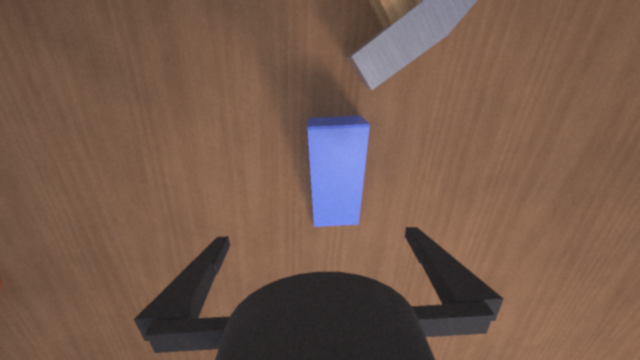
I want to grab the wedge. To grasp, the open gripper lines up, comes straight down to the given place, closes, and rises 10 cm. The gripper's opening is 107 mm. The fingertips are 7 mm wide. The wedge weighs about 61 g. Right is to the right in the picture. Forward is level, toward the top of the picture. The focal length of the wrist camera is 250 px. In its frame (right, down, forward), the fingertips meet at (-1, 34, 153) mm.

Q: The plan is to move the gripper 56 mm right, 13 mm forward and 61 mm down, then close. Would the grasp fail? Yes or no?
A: Yes

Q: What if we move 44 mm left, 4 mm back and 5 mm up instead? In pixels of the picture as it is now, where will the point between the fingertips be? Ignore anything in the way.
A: (244, 248)

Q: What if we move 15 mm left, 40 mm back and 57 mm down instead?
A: (299, 233)

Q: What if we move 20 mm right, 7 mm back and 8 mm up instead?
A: (352, 253)

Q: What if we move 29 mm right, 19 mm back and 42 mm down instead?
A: (352, 222)

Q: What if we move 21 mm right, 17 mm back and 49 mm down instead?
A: (342, 215)

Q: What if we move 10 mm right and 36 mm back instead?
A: (333, 279)

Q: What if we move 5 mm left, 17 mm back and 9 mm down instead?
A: (310, 249)

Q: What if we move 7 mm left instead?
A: (306, 236)
